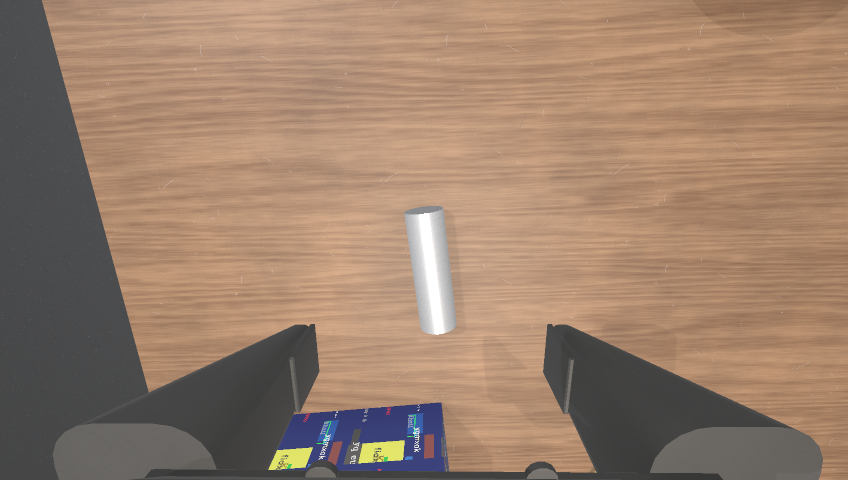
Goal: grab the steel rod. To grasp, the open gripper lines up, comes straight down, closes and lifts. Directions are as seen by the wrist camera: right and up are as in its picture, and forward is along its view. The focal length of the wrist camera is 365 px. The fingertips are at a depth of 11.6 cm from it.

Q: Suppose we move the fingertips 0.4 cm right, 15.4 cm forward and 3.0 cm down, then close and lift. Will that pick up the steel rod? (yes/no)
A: no

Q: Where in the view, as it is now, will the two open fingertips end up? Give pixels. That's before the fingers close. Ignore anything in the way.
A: [383, 326] and [480, 326]

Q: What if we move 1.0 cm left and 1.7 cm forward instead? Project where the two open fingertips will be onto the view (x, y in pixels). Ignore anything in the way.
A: [304, 333] and [501, 333]

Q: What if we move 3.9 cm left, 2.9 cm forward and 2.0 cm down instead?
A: [242, 376] and [422, 377]

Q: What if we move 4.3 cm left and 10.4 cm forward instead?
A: [297, 296] and [416, 296]

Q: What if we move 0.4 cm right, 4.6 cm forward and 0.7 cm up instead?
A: [356, 301] and [519, 301]

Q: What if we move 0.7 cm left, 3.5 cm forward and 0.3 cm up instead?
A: [324, 315] and [498, 315]

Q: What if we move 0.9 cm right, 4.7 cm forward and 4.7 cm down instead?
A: [369, 422] and [530, 423]

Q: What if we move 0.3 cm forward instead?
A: [320, 344] and [541, 345]
